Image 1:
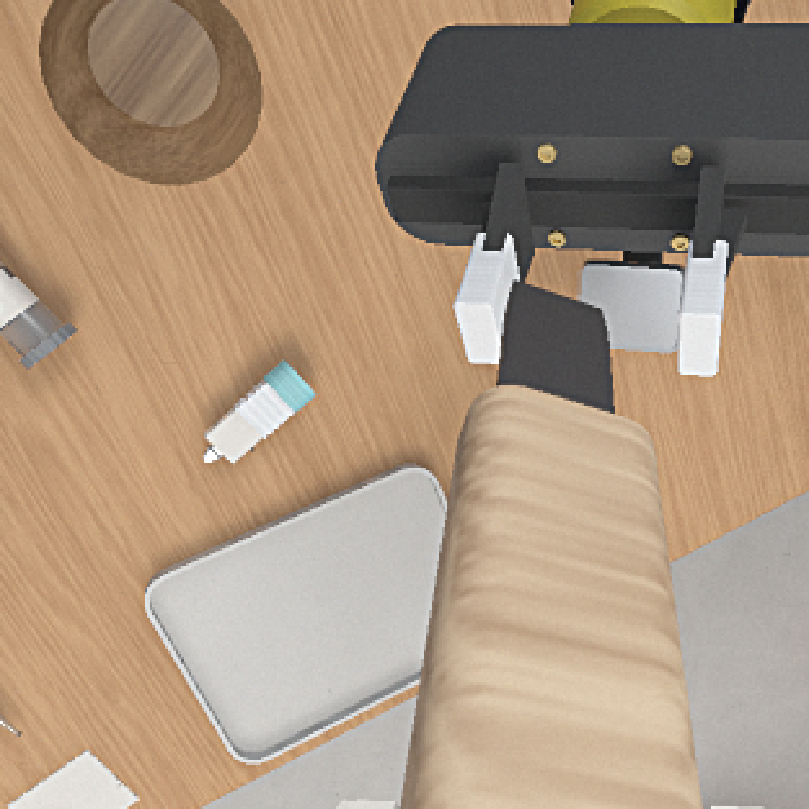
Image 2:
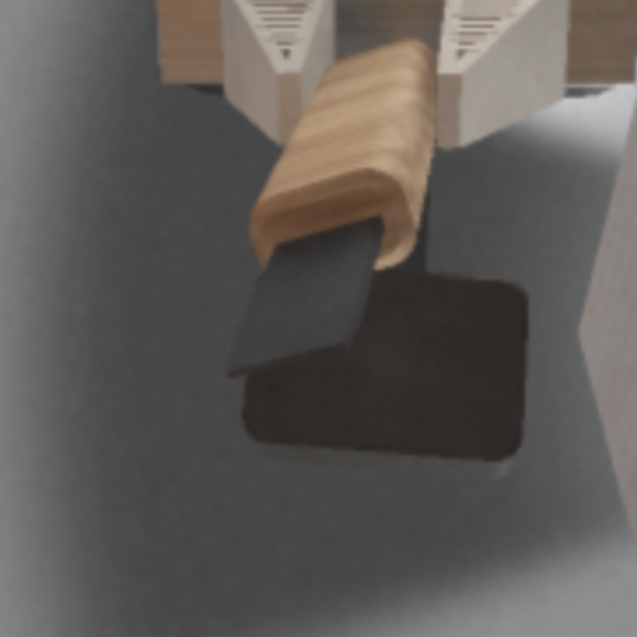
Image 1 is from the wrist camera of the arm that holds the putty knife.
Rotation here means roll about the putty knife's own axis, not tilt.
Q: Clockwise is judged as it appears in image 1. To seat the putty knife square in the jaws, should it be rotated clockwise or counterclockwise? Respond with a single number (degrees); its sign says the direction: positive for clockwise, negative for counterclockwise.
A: -18.3
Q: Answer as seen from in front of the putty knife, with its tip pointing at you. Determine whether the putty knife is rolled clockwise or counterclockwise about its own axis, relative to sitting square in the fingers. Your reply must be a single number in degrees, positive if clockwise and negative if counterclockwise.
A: -18.3
